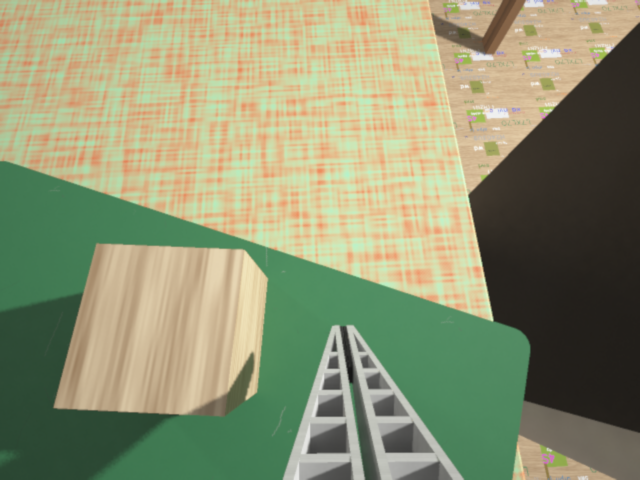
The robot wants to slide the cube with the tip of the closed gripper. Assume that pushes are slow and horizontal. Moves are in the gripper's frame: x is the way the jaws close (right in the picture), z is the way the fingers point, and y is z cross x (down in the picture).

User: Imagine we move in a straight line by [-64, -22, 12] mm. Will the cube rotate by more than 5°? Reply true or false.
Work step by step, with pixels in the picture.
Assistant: The push goes from [342, 333] to [205, 278].
In the picture, it goes mostly left.
The center of mass is at [186, 327]. Projected to the push's height, it's at [174, 325].
The push's line passes above the center of mass.
Pushing left, above the center of mass, turns it counterclockwise.
Answer: true

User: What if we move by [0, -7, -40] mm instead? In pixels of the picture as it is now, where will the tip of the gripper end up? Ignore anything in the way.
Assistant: [351, 374]

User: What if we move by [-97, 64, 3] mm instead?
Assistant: [146, 449]

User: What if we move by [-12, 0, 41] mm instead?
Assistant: [317, 298]
